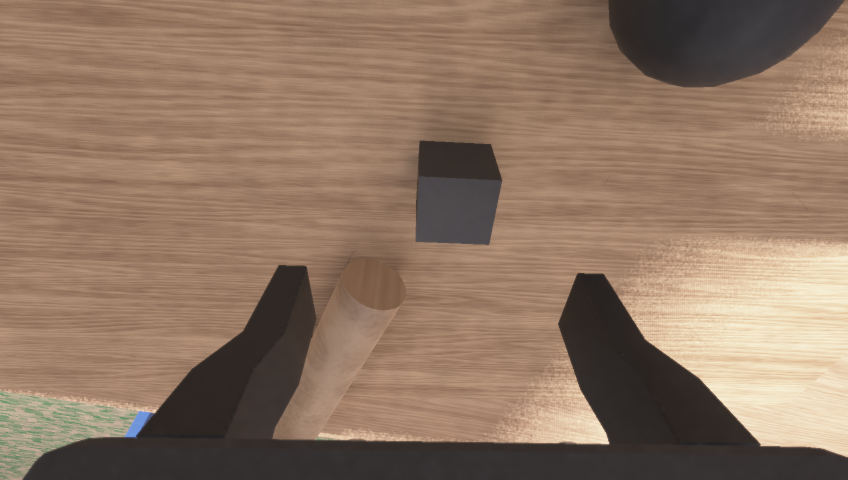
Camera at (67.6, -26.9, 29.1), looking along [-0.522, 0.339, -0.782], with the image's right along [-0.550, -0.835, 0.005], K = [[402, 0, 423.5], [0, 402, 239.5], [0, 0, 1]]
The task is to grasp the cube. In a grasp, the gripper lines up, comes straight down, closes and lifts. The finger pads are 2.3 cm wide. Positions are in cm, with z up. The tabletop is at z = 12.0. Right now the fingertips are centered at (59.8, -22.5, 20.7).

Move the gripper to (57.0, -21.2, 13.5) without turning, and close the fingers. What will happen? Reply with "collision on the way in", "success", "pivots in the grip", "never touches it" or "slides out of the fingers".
success
